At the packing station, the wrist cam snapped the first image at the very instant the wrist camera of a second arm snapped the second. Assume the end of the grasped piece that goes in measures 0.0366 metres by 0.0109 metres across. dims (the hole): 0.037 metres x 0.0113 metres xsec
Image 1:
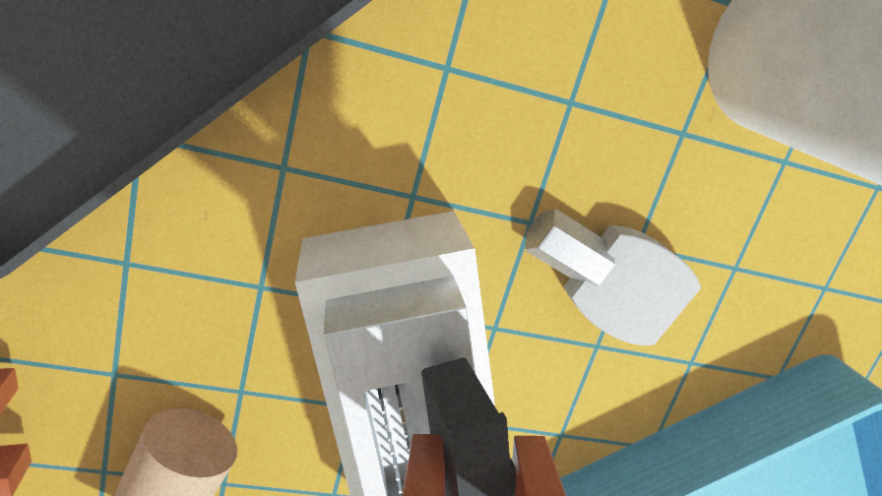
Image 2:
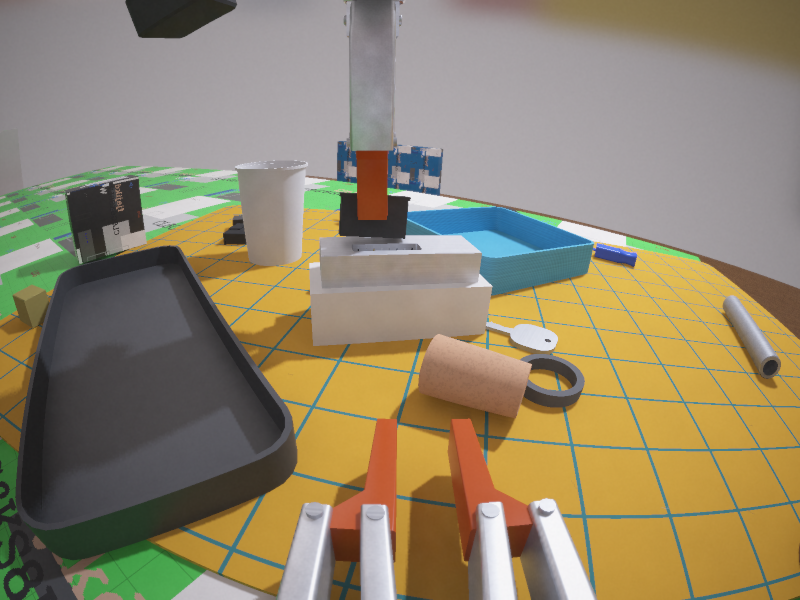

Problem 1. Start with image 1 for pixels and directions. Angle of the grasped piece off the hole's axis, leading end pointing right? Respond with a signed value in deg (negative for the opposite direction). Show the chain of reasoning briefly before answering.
Leading end at (451, 424)
20 mm back along its center line: (481, 486)
If it were straight, that would be at (467, 485)
The difference has a component of 13.6 px right
At about 4.79 px/mm, that's 13.6 / 4.79 = 2.8 mm
Its back end leans asin(2.8 / 20) = 8° that way, so its leading end points left
Answer: -8
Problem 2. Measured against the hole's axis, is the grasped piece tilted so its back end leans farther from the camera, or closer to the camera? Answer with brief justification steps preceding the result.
Leading end at (451, 424)
20 mm back along its center line: (481, 486)
If it were straight, that would be at (467, 485)
The difference has a component of 4.6 px farther from the camera
At about 3.69 px/mm, that's 4.6 / 3.69 = 1.2 mm
Its back end leans asin(1.2 / 20) = 3° that way, so its leading end points closer to the camera
Answer: farther
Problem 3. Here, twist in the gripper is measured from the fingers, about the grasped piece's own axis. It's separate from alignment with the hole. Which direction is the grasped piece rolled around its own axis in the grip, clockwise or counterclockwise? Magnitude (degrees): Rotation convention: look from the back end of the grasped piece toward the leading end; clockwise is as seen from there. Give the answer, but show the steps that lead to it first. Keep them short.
Across its leading end, its midline runs from (429, 430) to (472, 417)
Square in the fingers, that would run from (429, 428) to (473, 420)
So it's rolled about 7° counterclockwise
Answer: counterclockwise, 7 deg
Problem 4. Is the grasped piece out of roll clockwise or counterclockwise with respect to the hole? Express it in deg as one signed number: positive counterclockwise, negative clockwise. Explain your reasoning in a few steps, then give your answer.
Across its leading end, its midline runs from (429, 430) to (472, 417)
Matched to the hole, that would run from (429, 431) to (472, 417)
So it's rolled about 1° clockwise
Answer: -1
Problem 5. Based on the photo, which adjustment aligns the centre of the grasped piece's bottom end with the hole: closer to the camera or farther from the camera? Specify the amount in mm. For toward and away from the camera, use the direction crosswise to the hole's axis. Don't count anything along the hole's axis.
farther, 5.9 mm
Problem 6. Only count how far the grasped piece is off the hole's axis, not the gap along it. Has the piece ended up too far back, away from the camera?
No
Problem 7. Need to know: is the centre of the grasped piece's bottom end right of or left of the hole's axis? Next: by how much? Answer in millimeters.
right, 13.3 mm
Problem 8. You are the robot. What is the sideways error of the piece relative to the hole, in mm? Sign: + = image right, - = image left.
+13.3 mm
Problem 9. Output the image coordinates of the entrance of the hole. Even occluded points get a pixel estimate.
(399, 449)
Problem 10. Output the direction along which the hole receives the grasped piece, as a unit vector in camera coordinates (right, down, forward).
[-0.15, -0.37, 0.92]
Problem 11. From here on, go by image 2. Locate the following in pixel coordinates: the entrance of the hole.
(386, 247)
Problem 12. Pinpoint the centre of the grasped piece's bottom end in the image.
(371, 235)
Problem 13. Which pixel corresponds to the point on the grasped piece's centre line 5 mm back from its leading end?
(372, 227)
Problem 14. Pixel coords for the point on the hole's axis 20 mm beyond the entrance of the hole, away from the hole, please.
(388, 210)
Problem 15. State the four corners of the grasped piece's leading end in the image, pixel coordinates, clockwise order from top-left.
(338, 233), (401, 236), (405, 238), (339, 236)
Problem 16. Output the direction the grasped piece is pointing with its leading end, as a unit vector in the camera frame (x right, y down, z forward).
[-0.08, 0.95, 0.29]
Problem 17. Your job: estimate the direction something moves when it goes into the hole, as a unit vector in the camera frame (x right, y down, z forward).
[-0.05, 0.90, 0.43]
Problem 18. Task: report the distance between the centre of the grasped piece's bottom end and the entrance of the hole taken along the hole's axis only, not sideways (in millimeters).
2.3 mm
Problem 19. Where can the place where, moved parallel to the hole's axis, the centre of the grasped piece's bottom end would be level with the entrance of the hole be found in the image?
(371, 239)
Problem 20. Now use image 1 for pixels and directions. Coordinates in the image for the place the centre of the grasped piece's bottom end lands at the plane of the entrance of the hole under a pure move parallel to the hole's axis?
(449, 418)
